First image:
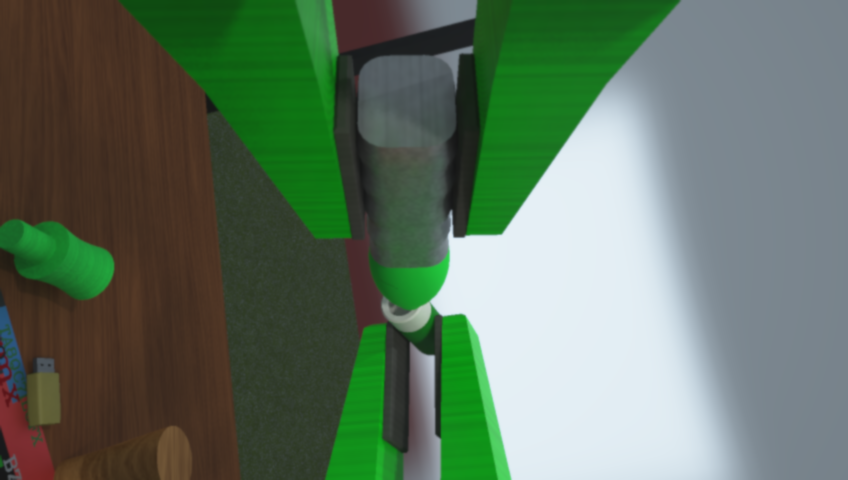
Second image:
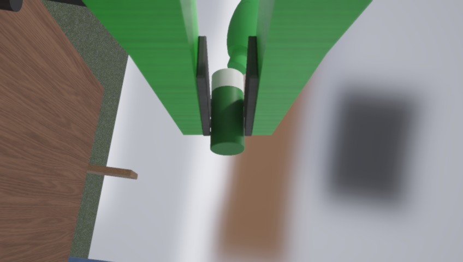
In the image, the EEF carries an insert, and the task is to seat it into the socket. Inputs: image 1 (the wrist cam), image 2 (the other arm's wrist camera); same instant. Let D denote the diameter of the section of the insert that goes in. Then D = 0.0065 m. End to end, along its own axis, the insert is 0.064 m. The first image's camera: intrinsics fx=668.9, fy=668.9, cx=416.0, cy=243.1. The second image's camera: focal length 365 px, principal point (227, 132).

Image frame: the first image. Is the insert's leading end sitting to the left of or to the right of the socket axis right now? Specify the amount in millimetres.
right, 2.9 mm
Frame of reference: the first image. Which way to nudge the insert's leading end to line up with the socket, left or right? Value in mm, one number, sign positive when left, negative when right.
2.9
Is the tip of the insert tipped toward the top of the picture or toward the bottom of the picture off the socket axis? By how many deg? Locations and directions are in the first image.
0°
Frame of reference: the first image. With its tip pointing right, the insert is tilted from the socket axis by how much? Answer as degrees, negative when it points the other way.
-18
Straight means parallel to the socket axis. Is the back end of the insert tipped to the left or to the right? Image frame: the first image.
right
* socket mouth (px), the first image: (401, 301)
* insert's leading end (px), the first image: (410, 296)
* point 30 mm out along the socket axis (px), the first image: (345, 240)
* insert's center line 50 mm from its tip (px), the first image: (407, 160)
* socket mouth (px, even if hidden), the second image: (227, 76)
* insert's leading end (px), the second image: (236, 68)
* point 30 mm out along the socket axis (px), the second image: (227, 2)
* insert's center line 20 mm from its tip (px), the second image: (255, 20)
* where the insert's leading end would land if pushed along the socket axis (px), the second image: (236, 75)
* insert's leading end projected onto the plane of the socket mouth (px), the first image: (413, 301)
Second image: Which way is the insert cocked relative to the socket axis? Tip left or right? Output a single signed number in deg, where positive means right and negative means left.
-18
